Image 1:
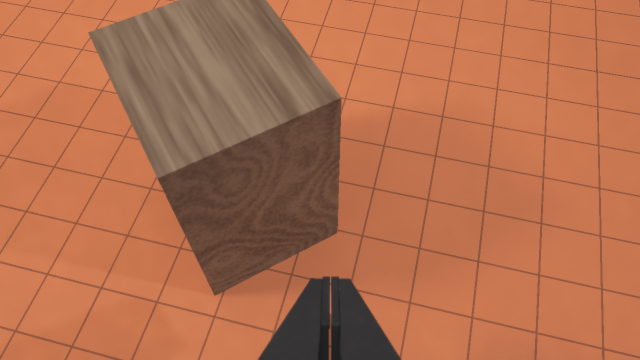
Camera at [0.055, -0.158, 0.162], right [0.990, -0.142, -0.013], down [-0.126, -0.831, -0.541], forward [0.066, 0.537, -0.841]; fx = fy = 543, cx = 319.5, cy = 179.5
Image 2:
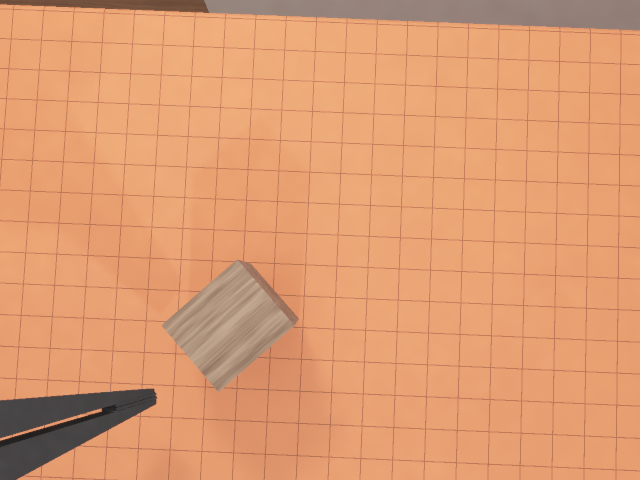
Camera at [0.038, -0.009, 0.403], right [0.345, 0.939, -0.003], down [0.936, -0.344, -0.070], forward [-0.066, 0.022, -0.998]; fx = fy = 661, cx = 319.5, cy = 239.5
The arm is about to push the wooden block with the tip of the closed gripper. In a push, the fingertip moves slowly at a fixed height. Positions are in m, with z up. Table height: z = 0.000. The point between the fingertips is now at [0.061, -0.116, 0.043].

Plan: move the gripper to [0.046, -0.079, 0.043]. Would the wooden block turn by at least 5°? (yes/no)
no

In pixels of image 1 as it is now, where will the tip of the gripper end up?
[249, 182]

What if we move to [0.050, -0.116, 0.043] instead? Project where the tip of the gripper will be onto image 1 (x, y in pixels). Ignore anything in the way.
[279, 316]

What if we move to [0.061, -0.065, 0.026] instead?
[304, 165]

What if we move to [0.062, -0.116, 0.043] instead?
[333, 308]

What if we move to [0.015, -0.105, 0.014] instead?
[159, 328]

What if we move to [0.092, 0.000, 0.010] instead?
[361, 44]
